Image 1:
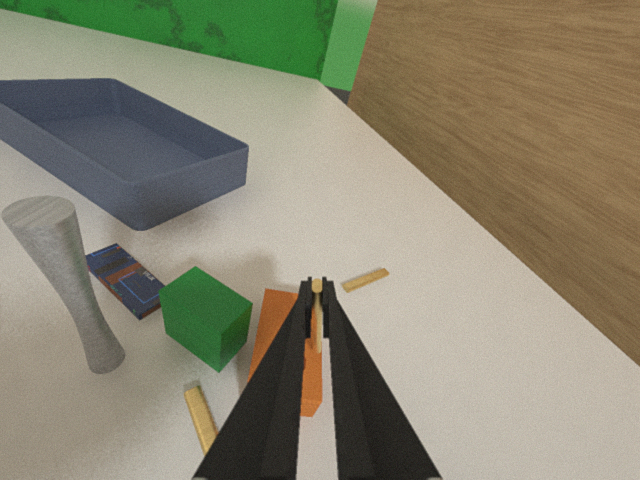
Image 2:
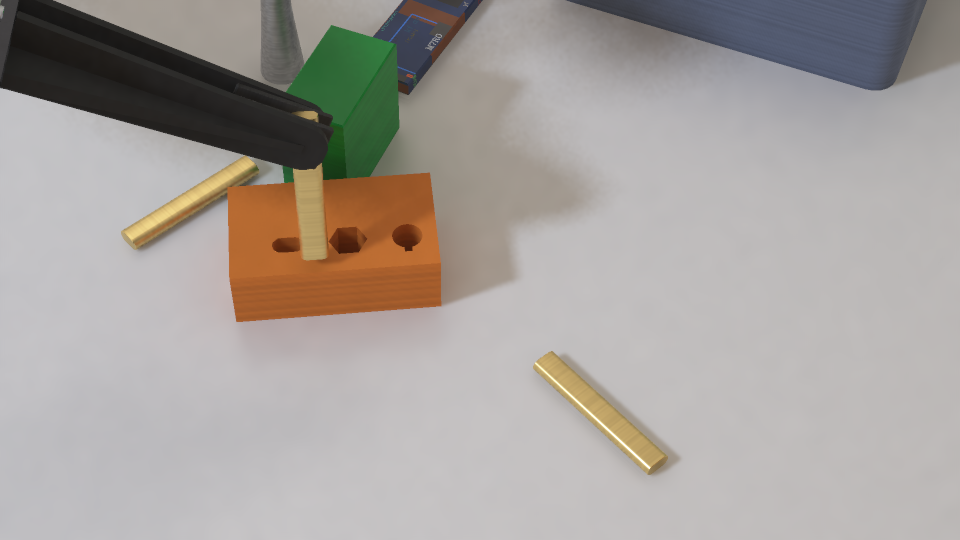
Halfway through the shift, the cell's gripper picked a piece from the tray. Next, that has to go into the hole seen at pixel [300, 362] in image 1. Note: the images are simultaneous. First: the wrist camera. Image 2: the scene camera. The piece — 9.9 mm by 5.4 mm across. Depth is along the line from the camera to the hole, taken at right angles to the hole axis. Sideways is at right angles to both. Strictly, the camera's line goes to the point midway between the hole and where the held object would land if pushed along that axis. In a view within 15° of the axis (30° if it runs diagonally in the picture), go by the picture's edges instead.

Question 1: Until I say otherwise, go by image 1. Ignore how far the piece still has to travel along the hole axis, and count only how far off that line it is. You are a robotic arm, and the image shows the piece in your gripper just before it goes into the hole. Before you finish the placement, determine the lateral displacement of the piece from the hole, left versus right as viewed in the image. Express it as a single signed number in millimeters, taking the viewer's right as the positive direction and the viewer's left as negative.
+5.5 mm
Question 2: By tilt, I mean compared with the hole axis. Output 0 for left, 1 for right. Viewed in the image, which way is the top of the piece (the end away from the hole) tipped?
0
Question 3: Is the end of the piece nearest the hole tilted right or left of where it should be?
right
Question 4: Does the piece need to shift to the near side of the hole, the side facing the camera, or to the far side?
near
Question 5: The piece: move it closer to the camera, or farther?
Closer
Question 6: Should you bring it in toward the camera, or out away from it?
In toward the camera
